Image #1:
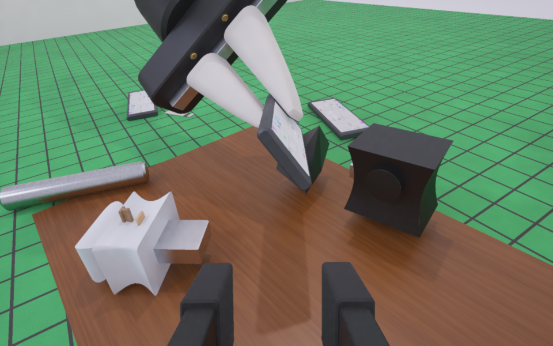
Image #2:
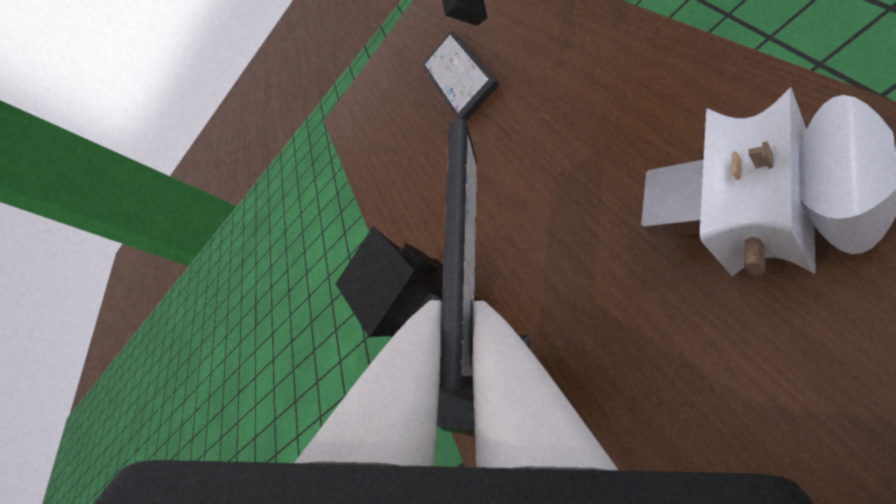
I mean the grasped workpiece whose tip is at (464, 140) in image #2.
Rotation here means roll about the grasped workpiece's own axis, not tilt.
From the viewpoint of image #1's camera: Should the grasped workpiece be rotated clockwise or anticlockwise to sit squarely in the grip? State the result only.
anticlockwise

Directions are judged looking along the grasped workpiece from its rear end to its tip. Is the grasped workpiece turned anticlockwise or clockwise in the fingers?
anticlockwise
